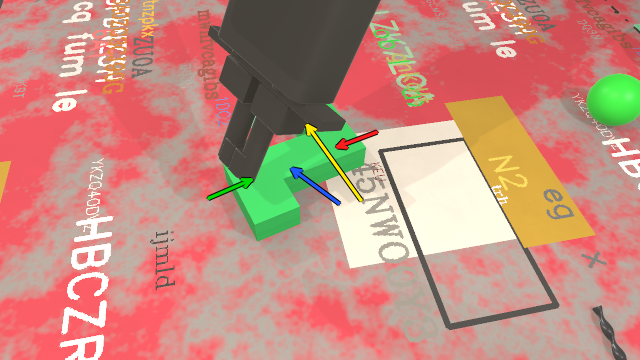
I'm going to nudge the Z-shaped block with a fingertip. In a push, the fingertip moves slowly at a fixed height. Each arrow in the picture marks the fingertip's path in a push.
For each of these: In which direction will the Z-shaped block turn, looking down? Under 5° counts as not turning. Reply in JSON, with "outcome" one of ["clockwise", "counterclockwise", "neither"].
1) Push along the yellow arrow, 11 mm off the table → {"outcome": "counterclockwise"}
